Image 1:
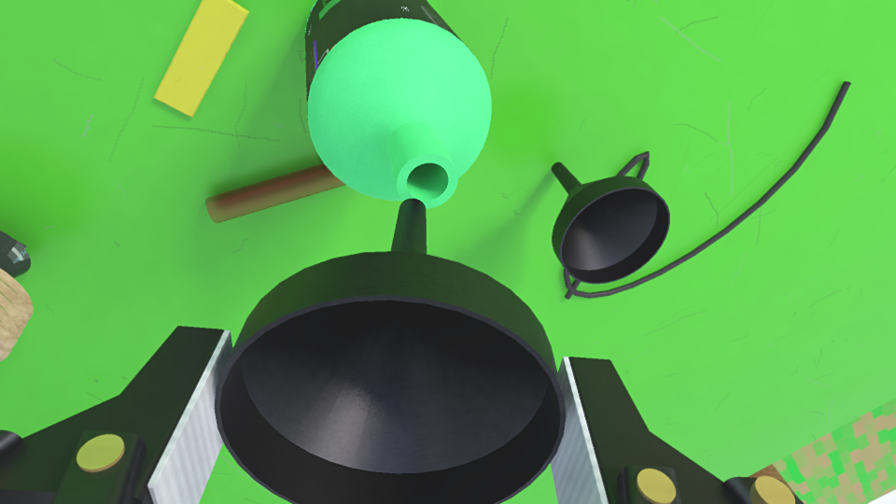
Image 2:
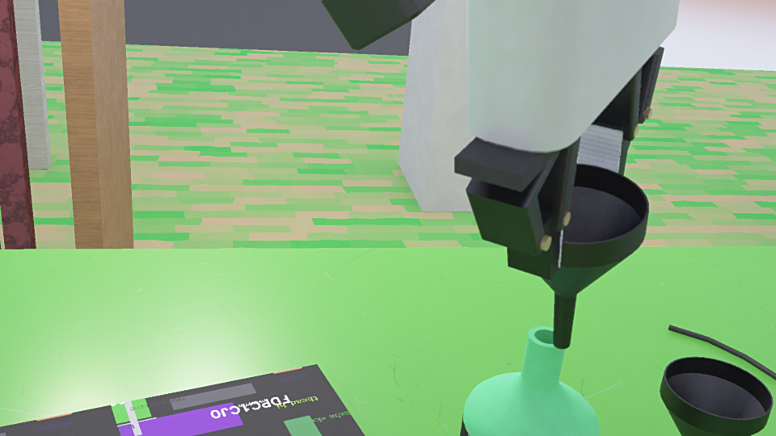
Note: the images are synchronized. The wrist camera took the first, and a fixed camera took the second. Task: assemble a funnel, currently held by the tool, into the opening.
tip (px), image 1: (412, 210)
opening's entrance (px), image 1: (427, 182)
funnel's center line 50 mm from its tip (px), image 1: (400, 344)
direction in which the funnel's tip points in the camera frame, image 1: [-0.01, -0.55, 0.83]
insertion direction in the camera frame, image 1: [-0.22, -0.58, 0.78]
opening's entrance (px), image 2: (547, 336)
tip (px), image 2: (561, 343)
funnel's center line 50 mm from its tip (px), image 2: (569, 243)
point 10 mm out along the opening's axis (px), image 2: (551, 315)
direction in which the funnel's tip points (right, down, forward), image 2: [0.05, 0.82, 0.57]
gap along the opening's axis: 2 mm
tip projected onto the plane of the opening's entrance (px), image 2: (560, 346)
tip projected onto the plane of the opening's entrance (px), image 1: (411, 206)

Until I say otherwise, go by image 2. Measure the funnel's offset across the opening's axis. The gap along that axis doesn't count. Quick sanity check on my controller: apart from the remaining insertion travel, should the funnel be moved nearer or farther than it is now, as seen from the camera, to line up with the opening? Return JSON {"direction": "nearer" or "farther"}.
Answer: {"direction": "farther"}

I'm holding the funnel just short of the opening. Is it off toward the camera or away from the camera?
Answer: It's off toward the camera.

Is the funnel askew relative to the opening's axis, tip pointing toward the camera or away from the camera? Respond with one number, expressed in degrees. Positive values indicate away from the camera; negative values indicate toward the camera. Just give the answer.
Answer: 11

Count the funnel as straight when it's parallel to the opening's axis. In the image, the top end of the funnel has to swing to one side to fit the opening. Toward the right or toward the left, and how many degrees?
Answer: Toward the right, 5°
